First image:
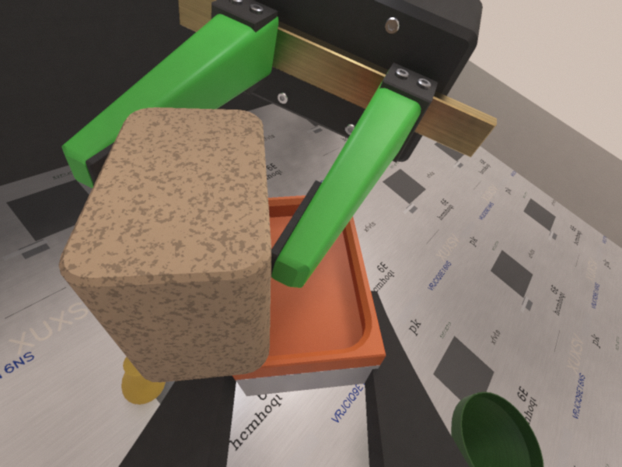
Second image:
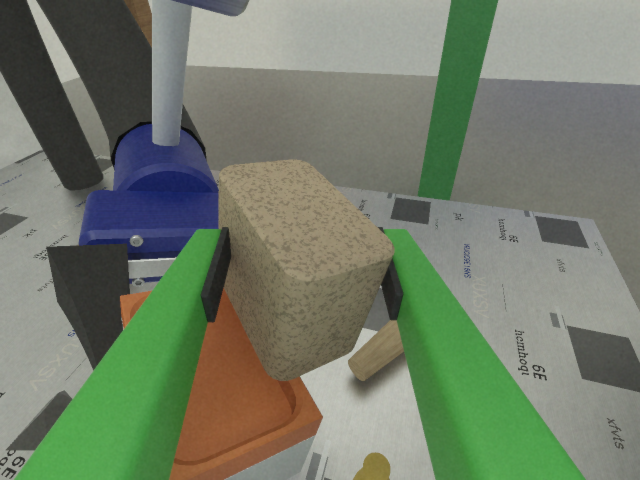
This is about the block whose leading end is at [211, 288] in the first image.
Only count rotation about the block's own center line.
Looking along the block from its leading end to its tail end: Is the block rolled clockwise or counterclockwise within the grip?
clockwise
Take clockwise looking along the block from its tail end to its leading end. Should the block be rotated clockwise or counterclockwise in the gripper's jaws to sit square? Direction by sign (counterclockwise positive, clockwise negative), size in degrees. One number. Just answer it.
-29
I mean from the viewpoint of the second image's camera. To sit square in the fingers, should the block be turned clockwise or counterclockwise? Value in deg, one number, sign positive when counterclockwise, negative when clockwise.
-29
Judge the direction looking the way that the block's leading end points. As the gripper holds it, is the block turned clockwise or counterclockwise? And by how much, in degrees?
counterclockwise, 29°
